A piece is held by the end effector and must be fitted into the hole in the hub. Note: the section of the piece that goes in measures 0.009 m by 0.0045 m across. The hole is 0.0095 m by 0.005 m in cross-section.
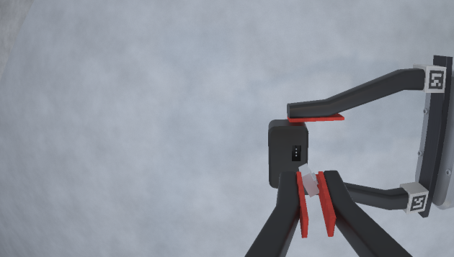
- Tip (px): (306, 172)
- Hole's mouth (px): (296, 153)
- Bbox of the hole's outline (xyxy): [291, 145, 301, 161]
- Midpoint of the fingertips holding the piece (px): (309, 180)
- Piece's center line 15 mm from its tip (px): (309, 183)
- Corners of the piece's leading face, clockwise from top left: (298, 167), (306, 162), (314, 178), (306, 182)
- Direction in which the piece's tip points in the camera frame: [0.02, -0.16, 0.99]
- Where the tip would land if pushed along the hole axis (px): (302, 157)
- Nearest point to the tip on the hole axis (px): (299, 168)

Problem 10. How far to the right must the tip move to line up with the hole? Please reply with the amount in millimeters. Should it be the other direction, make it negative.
-3

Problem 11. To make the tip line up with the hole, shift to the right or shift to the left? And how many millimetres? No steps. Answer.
Left, 3 mm

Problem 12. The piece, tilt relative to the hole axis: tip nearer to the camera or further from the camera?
Further

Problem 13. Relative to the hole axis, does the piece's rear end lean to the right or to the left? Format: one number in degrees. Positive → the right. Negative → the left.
0

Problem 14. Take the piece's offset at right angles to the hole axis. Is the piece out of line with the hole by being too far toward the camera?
No

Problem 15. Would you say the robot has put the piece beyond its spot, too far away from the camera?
Yes

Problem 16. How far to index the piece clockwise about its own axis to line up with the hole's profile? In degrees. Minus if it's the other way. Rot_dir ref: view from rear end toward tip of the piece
+28

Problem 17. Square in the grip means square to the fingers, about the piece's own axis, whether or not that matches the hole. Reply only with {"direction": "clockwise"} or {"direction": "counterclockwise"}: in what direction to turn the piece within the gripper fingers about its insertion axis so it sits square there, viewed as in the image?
{"direction": "clockwise"}

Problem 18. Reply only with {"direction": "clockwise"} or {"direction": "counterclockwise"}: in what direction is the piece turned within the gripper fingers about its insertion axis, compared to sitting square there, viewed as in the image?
{"direction": "counterclockwise"}
